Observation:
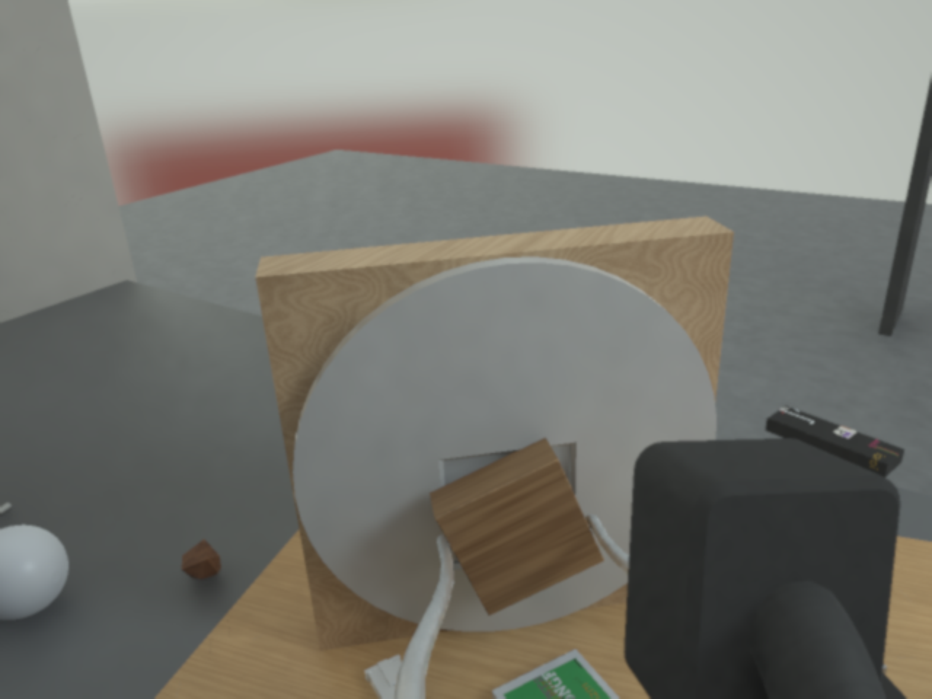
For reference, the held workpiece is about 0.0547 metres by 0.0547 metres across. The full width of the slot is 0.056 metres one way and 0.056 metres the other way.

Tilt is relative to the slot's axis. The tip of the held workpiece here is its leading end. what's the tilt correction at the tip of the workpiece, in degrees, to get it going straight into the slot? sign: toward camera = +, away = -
+5.9°

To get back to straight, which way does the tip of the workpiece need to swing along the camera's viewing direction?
Toward the camera

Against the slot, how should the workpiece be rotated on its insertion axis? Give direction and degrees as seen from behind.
Clockwise 20.7°

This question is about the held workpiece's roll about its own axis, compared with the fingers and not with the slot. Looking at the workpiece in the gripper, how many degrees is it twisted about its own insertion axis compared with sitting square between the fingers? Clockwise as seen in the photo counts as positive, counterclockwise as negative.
-20.7°

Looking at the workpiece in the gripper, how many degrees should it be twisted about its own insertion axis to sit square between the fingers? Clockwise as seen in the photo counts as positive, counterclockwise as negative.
20.7°

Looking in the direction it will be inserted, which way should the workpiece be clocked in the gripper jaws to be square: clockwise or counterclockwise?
Clockwise
